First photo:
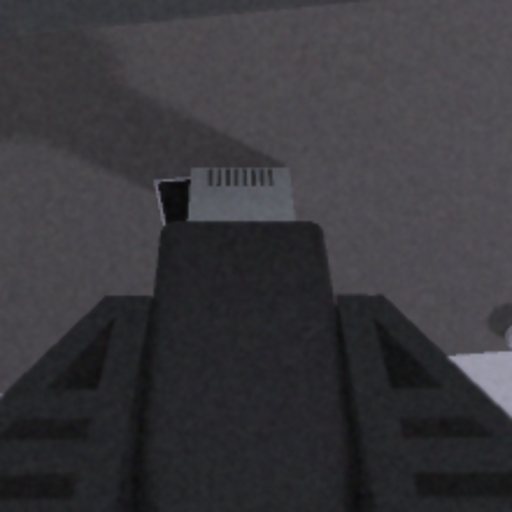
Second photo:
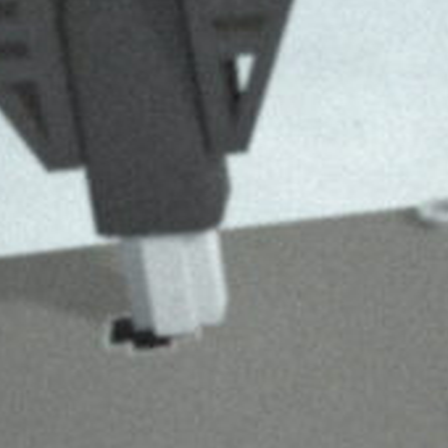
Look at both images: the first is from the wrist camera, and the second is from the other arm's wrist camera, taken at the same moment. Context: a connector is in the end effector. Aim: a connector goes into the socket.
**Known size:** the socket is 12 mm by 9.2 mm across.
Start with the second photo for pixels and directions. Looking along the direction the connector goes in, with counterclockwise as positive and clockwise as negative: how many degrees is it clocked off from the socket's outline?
-6°
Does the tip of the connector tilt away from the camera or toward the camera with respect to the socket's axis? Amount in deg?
4° toward
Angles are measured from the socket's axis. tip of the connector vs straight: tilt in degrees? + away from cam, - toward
-4°
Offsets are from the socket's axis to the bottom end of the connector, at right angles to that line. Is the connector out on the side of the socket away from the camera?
Yes
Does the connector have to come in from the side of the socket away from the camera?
Yes
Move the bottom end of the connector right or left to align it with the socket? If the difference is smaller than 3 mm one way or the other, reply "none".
left
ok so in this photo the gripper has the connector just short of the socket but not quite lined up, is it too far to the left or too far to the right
too far to the right
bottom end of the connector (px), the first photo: [240, 189]
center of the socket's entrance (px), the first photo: [210, 200]
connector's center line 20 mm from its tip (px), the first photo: [242, 303]
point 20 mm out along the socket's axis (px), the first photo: [208, 324]
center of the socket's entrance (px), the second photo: [153, 327]
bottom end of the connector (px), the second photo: [181, 315]
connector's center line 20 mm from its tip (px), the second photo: [159, 179]
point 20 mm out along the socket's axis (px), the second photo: [129, 195]
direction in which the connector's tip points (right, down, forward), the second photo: [0.15, 0.92, 0.37]
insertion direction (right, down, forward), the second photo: [0.16, 0.89, 0.43]
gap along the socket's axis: 0 mm
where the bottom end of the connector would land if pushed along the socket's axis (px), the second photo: [181, 317]
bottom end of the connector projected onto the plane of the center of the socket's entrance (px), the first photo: [240, 187]
